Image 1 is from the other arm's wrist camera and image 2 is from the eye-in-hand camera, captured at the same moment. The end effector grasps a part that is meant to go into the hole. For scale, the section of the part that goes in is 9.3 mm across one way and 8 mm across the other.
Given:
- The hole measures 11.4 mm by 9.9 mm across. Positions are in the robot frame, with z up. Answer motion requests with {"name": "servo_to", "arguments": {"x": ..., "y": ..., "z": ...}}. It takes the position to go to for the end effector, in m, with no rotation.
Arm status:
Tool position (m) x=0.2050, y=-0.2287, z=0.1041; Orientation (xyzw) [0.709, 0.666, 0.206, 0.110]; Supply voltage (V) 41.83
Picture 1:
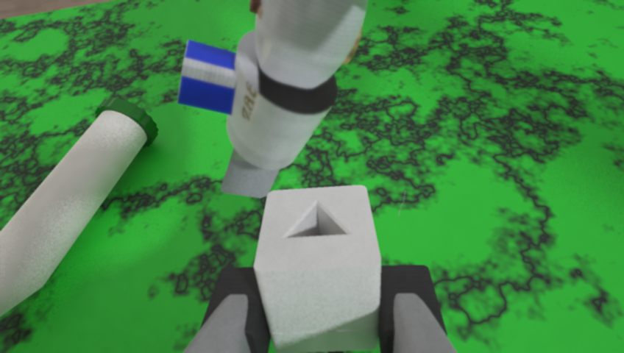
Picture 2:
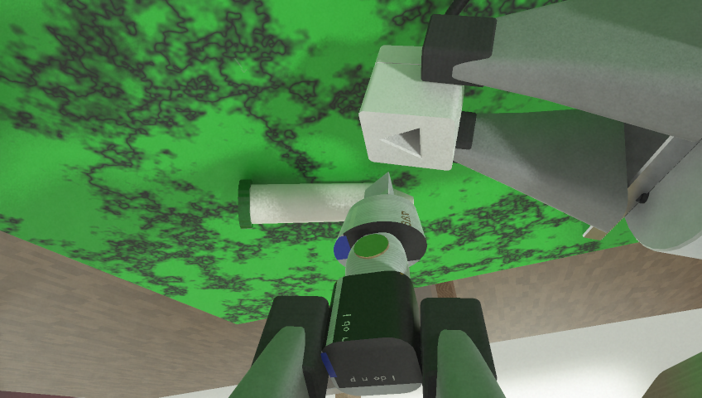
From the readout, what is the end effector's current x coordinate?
0.2050 m

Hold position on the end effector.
{"name": "servo_to", "arguments": {"x": 0.2050, "y": -0.2287, "z": 0.1041}}
